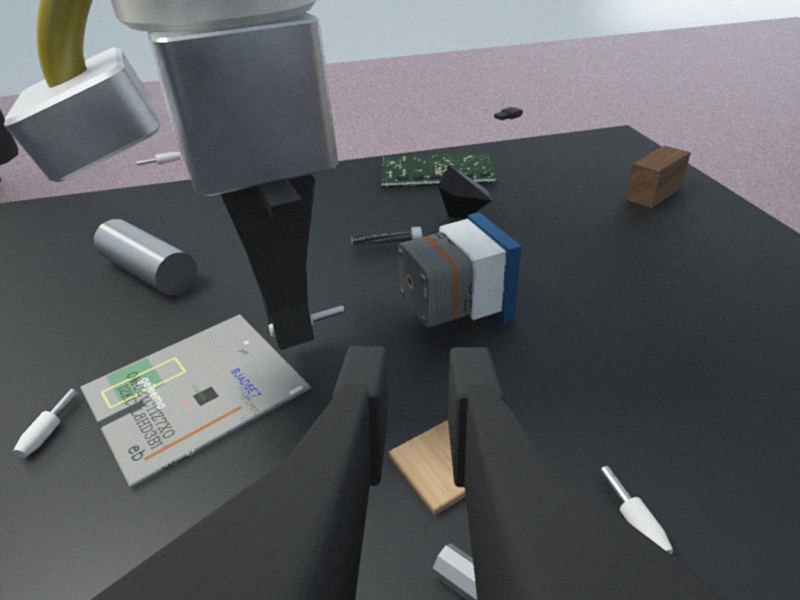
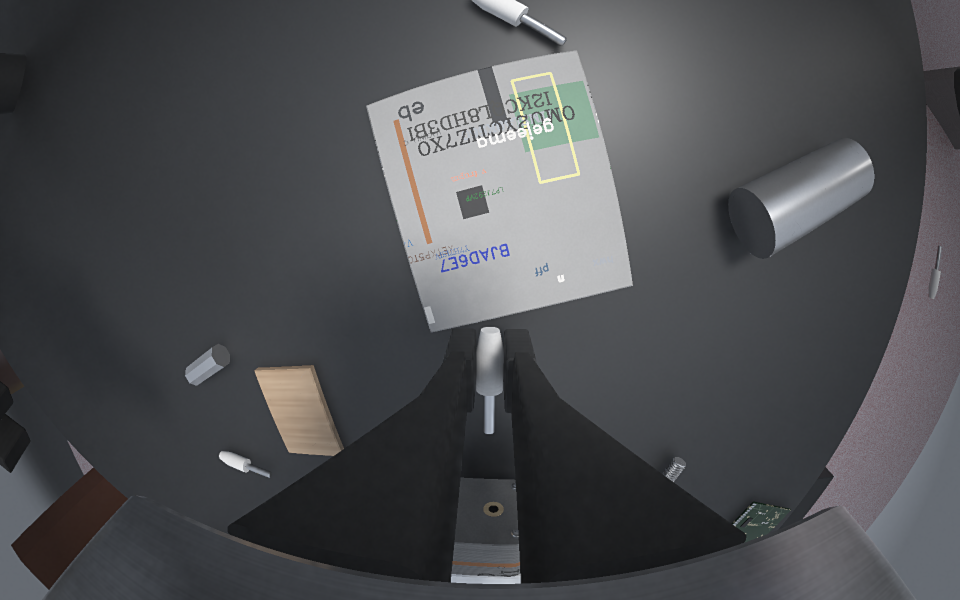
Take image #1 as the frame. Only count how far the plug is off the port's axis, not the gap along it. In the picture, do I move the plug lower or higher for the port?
Move it higher in the picture.
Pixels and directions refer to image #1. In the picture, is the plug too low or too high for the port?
It's too low in the picture.
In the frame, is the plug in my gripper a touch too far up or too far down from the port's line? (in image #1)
down
